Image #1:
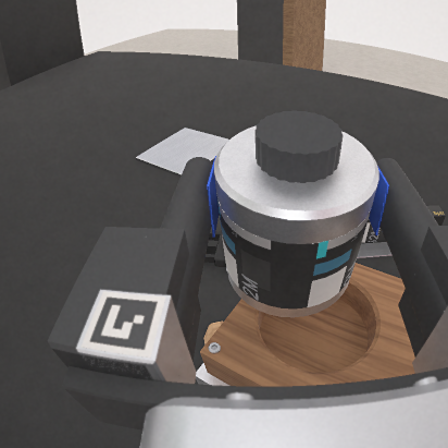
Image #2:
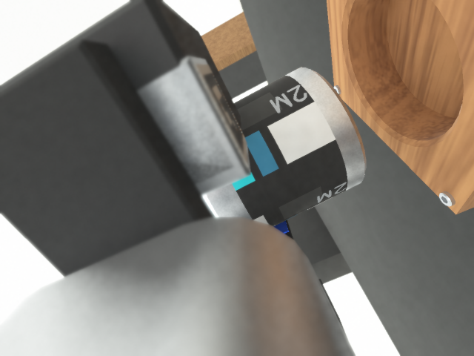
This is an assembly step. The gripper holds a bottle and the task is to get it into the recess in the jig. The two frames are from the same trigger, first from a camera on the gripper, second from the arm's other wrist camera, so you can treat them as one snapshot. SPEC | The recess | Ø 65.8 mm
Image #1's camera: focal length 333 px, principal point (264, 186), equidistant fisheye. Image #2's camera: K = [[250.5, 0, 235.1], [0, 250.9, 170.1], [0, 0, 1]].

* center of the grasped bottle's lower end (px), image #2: (327, 126)
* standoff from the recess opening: 25.1 mm
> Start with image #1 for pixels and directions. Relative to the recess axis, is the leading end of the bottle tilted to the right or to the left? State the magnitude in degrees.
left, 1°
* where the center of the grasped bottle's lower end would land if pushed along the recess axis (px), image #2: (375, 103)
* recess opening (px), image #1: (318, 316)
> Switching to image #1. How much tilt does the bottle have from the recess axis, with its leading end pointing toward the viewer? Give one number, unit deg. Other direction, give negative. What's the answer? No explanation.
-4
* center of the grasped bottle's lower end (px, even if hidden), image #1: (289, 265)
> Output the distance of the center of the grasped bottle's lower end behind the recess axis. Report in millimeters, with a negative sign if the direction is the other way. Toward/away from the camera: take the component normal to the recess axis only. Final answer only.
12.8
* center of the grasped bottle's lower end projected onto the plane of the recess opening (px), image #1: (287, 293)
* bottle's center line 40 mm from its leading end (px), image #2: (257, 162)
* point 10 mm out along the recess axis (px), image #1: (320, 306)
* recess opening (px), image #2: (387, 70)
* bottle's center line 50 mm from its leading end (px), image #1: (295, 190)
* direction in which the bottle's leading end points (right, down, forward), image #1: [0.00, 0.78, 0.63]
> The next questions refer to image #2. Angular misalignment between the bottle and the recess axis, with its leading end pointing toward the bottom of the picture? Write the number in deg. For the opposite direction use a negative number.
-1
